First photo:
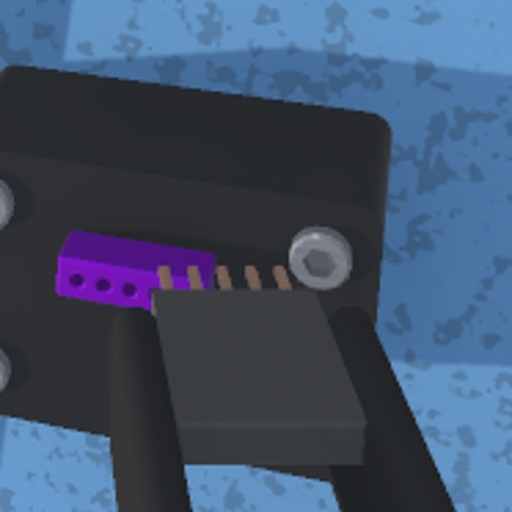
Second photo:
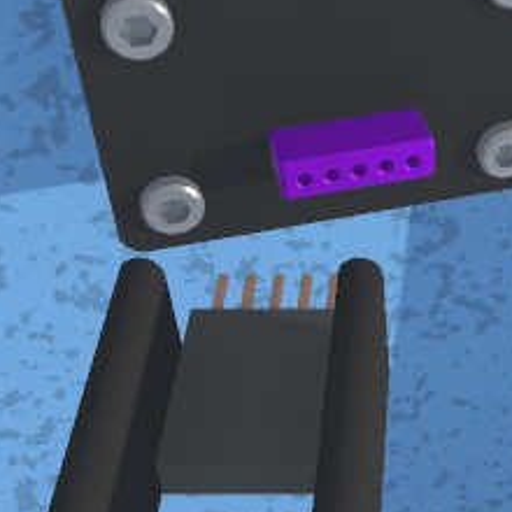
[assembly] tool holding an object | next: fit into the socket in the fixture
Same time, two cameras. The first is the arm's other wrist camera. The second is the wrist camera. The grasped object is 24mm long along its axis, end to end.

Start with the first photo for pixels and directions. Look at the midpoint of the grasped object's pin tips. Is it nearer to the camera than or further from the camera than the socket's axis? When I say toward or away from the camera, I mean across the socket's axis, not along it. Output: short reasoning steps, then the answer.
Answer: The first photo: tip at (221,270), socket at (129,290)
The second photo: tip at (279,277), socket at (359,171)
Let g be the gap along the axis, d the offset away from the first photo's camera, and s the offset to the right in the first photo
s ≈ 7.1 mm
In the first photo it looks -4.8 mm out along the axis: 0.54 g + 0.84 d - 0.04 s = -4.8
In the second photo it looks 6.2 mm out along the axis: 0.61 g - 0.69 d - 0.38 s = 6.2
Solving: g = 4.9 mm, d = -8.5 mm
So: Nearer

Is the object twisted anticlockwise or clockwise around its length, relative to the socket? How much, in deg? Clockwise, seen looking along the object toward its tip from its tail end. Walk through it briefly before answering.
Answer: Across its tip, its midline runs from (158,270) to (284,270)
Matched to the socket, that would run from (158,269) to (284,271)
So it's rolled about 1° anticlockwise
So: Anticlockwise, 1°

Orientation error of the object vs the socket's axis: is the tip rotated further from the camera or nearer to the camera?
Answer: Further

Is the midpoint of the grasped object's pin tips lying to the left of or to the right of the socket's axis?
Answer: Right

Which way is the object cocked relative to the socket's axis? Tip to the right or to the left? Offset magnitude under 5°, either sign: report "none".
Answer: Left

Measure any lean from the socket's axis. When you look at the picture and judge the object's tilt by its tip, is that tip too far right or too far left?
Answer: The tip is too far left.
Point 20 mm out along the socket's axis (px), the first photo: (79,418)
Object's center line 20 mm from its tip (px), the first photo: (261,411)
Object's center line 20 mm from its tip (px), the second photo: (252,444)
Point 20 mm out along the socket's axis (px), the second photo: (416,315)
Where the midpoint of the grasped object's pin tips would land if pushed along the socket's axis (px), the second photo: (269,243)
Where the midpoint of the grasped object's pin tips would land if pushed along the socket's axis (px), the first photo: (229,243)
